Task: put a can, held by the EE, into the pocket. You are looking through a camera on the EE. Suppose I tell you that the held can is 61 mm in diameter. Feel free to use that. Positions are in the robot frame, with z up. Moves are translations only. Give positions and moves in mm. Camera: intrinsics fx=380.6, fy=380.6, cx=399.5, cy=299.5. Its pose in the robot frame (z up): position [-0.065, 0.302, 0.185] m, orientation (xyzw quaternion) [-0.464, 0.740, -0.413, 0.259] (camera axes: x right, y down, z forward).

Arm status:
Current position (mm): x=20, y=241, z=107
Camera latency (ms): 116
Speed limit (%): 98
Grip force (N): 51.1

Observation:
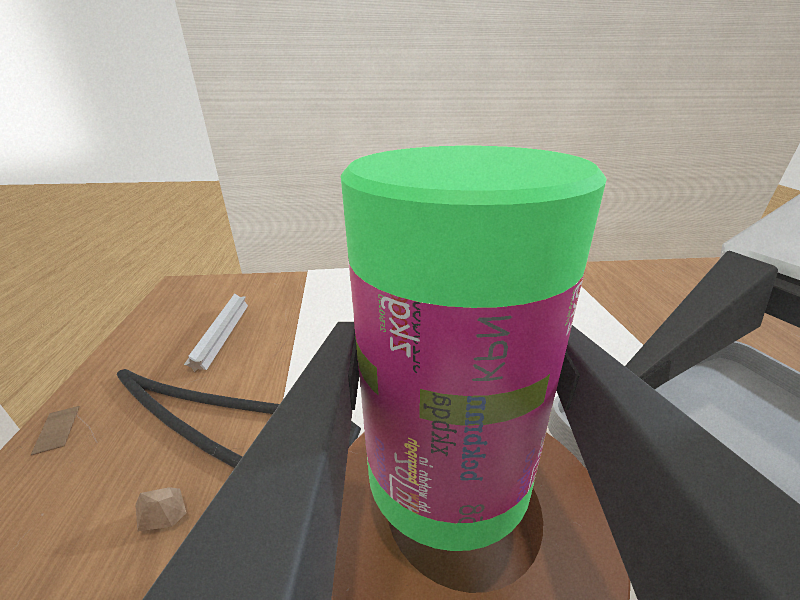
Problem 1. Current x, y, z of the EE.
x=20, y=241, z=107
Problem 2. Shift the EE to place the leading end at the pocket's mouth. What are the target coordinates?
x=18, y=233, z=82
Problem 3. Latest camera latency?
116 ms
